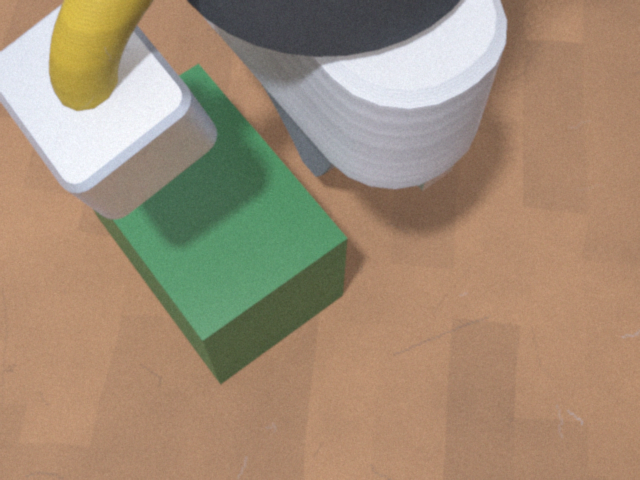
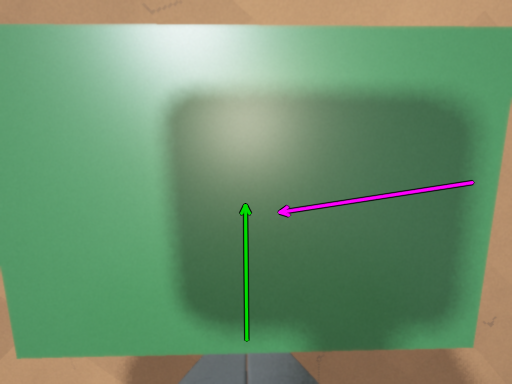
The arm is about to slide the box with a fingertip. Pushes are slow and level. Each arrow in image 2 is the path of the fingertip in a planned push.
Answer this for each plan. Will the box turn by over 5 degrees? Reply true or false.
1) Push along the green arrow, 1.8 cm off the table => false
